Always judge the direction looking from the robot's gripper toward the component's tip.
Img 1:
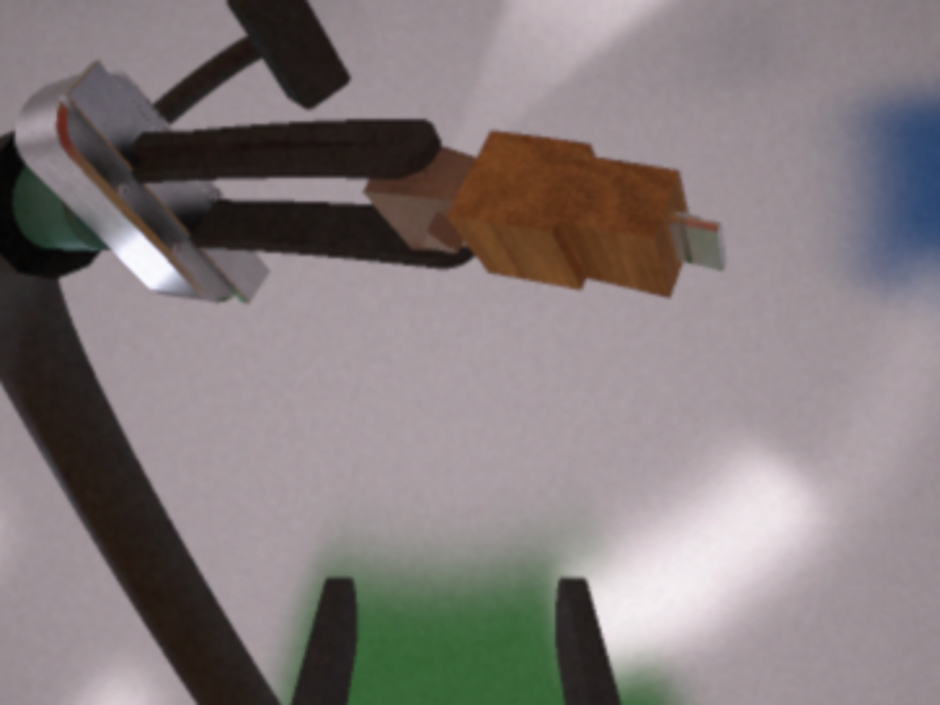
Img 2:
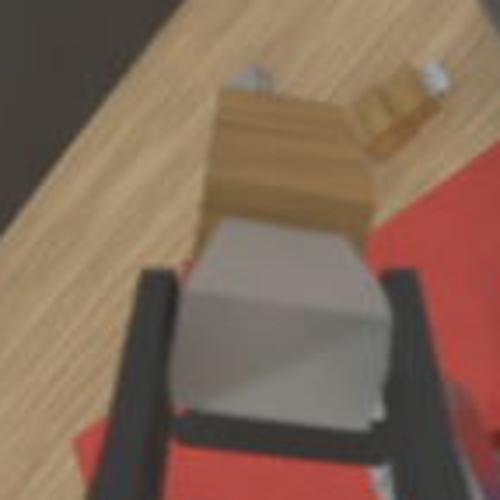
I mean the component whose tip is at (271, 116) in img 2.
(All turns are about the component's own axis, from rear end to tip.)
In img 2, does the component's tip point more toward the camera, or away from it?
away

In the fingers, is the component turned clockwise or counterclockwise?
clockwise

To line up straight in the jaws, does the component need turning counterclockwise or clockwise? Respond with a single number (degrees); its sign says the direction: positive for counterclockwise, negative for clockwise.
11
